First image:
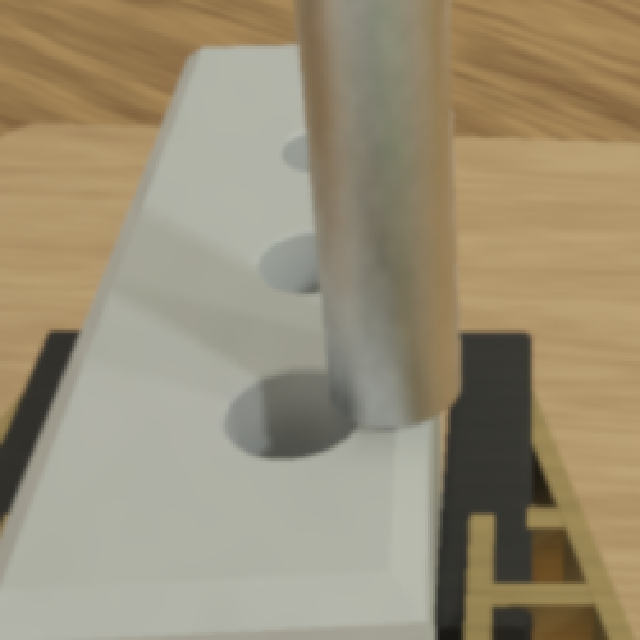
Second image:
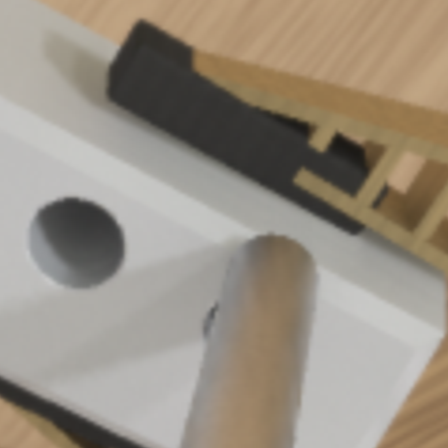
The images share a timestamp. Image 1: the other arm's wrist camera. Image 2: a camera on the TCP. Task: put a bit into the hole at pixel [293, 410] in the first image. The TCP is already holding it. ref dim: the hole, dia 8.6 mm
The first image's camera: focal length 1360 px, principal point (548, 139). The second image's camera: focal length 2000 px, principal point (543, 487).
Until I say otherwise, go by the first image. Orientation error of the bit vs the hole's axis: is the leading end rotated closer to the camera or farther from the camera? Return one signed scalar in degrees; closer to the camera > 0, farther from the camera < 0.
0
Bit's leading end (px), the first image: (396, 395)
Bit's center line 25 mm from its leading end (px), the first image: (374, 35)
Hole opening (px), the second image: (250, 335)
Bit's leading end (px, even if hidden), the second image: (273, 274)
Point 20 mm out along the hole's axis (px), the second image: (228, 433)
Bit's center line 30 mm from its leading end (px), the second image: (242, 422)
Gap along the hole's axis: 0.1 mm
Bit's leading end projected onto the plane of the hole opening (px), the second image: (274, 273)
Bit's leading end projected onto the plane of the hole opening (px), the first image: (396, 397)
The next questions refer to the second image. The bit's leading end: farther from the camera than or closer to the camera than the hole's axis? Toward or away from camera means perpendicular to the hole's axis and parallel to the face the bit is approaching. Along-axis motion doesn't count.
Closer
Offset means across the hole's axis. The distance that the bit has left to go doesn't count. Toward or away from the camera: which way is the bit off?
Toward the camera
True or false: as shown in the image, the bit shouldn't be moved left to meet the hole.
False
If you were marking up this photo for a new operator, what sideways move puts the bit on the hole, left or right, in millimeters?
Left, 0.9 mm
